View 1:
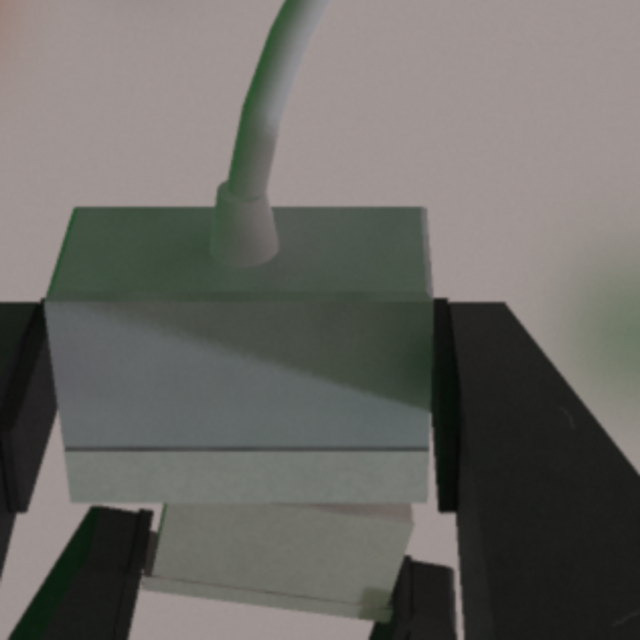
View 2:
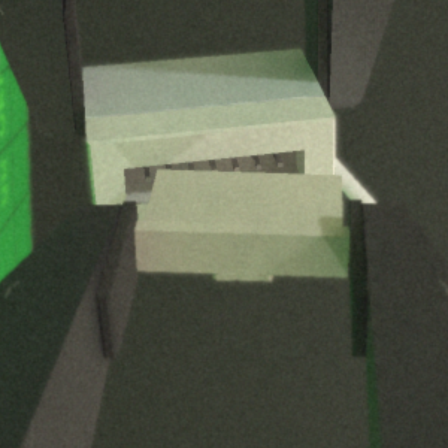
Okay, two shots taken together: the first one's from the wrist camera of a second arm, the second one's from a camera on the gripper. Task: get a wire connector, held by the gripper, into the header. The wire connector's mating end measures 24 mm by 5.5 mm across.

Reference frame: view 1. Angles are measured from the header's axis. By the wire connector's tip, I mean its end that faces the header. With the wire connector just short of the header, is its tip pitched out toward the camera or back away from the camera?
Out toward the camera
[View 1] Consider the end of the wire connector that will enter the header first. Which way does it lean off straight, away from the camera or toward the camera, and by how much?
Toward the camera, 2°
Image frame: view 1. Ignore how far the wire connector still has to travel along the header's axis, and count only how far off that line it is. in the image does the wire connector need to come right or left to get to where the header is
left
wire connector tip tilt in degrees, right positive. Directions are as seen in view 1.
13
